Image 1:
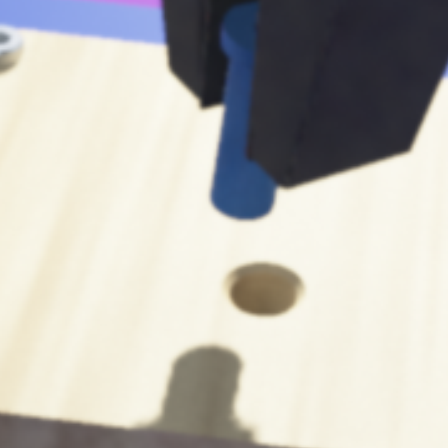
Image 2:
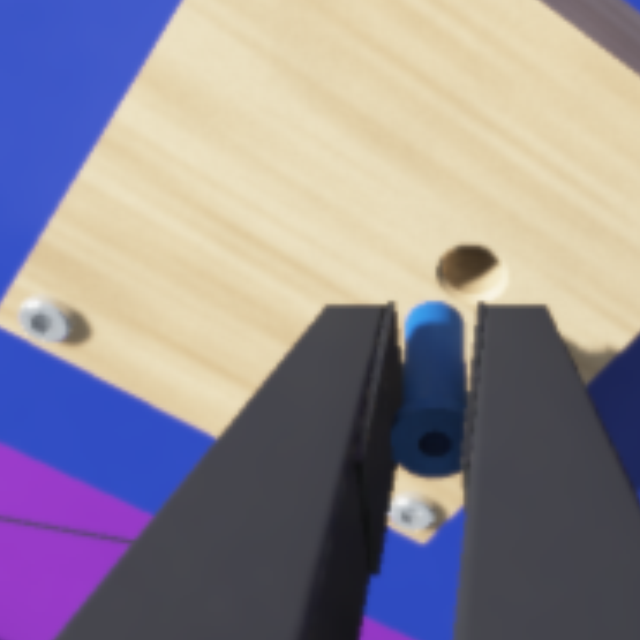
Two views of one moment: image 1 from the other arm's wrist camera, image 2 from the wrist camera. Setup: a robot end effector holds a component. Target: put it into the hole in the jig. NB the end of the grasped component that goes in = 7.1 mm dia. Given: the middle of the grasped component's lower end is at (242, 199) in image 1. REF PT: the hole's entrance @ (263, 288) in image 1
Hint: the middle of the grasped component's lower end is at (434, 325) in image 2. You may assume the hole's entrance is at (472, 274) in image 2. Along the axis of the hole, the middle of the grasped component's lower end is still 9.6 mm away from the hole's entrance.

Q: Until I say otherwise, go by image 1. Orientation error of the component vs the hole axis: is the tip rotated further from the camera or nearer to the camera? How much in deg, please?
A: further, 3°

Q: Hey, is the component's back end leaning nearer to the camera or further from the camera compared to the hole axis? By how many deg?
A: nearer, 3°

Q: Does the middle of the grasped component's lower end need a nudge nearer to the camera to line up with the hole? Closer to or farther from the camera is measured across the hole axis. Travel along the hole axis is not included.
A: yes

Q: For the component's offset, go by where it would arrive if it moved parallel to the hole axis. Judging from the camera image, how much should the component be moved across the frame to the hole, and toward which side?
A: 3.0 mm toward the right

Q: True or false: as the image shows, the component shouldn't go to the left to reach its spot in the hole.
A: True
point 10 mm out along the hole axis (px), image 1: (269, 214)
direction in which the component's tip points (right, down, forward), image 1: [-0.17, 0.84, 0.52]
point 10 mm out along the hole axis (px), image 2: (467, 321)
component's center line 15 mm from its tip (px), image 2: (434, 402)
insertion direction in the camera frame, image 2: [0.00, -0.63, 0.78]
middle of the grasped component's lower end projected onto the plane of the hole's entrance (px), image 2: (441, 280)
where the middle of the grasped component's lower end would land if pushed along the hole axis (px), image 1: (237, 270)
